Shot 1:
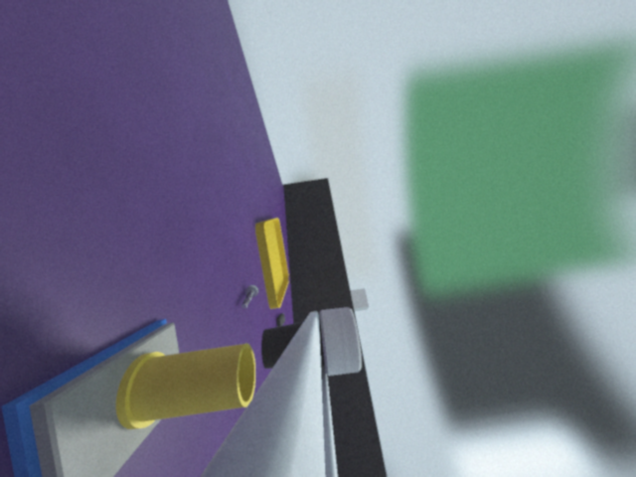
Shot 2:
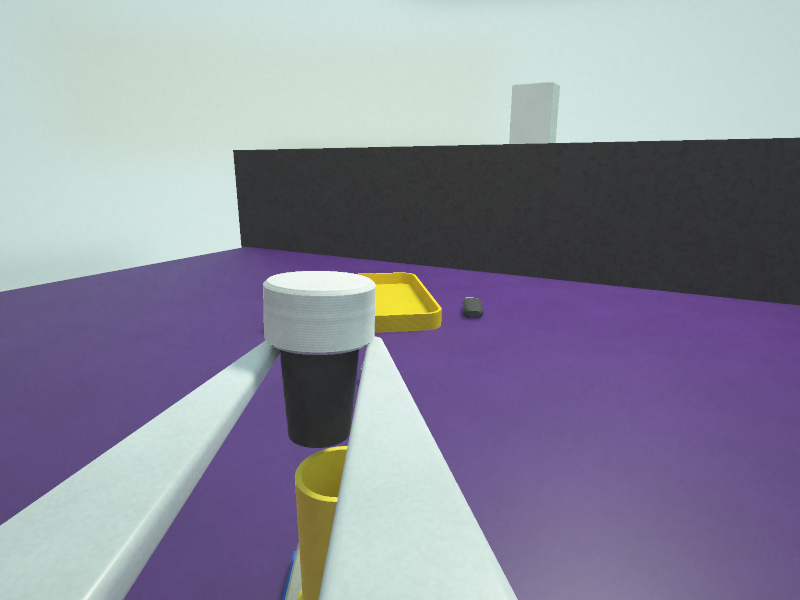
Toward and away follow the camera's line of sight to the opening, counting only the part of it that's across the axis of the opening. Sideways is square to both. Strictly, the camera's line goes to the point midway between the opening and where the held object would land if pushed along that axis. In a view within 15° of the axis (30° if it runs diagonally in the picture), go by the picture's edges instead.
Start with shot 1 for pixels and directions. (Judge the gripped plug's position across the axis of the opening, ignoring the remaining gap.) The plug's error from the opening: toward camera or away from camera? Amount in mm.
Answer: Away from camera, 4 mm.

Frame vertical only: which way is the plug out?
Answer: Toward the top

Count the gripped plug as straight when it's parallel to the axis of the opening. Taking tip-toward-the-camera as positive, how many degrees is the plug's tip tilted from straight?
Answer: 3 degrees

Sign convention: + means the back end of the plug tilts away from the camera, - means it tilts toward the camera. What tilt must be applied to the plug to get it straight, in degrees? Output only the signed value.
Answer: -3
